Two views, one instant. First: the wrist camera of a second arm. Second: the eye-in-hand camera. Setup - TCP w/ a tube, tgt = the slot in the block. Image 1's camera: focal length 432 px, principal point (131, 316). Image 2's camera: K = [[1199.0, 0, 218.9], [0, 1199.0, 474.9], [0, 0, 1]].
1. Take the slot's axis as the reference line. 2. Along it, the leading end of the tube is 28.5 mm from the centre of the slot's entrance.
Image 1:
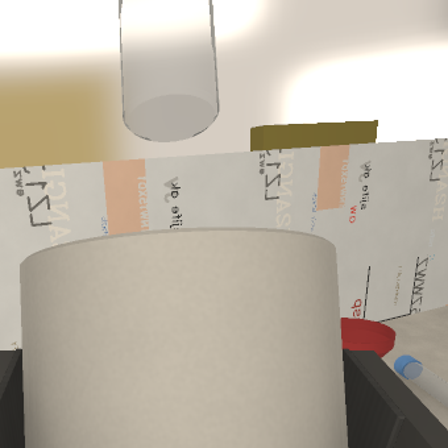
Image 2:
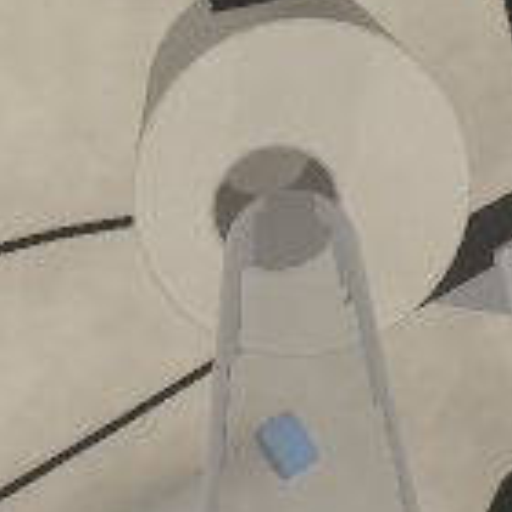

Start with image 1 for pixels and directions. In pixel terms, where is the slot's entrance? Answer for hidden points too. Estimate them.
(167, 267)
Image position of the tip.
(170, 120)
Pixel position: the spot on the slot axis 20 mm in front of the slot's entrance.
(163, 165)
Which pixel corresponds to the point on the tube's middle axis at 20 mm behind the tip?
(166, 25)
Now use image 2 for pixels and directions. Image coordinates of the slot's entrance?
(276, 211)
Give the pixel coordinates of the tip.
(291, 254)
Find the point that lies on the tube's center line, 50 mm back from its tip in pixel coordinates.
(302, 412)
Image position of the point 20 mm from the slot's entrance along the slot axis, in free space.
(286, 249)
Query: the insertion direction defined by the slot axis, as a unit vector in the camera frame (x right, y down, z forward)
[-0.02, -0.47, 0.88]
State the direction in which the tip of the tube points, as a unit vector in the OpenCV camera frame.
[0.03, -0.48, 0.88]
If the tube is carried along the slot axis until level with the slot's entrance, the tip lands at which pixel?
(277, 200)
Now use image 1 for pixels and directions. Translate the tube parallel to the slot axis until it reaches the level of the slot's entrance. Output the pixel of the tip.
(177, 266)
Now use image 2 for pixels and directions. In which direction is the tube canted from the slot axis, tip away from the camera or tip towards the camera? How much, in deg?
Towards, 0.2 degrees
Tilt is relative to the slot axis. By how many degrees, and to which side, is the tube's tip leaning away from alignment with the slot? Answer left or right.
3.3 degrees, right
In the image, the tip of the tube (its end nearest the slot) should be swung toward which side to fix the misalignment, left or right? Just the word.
left
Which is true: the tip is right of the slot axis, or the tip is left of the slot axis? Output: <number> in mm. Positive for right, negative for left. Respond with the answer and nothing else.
1
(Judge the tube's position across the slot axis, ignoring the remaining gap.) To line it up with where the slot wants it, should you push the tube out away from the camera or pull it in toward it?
Push out
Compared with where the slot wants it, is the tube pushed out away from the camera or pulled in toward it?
Pulled in
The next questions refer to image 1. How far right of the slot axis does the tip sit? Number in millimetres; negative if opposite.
2
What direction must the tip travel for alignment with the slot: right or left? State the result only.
Left
